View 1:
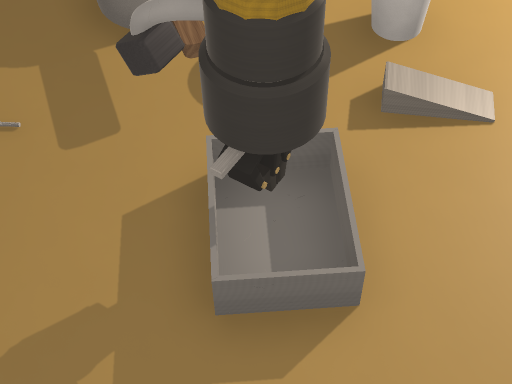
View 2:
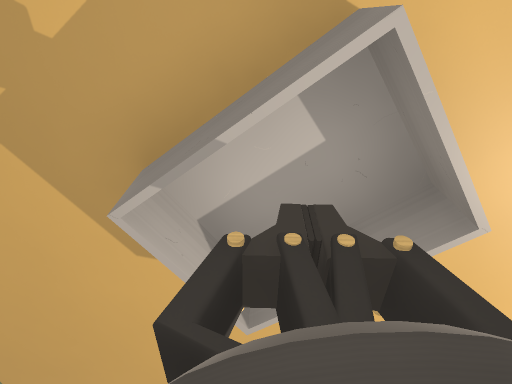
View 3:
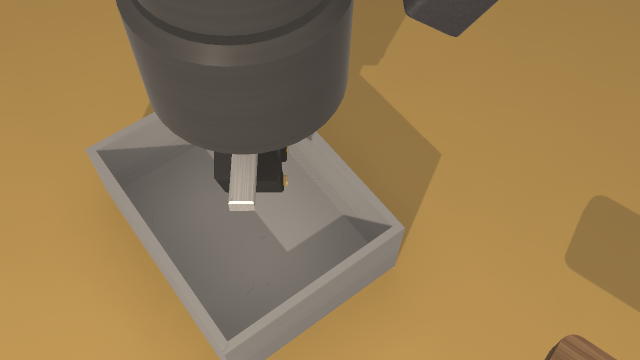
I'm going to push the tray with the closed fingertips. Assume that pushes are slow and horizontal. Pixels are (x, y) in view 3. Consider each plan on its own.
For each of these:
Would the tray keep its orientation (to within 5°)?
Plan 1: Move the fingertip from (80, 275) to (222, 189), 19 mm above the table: No
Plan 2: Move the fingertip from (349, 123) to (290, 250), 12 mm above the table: No
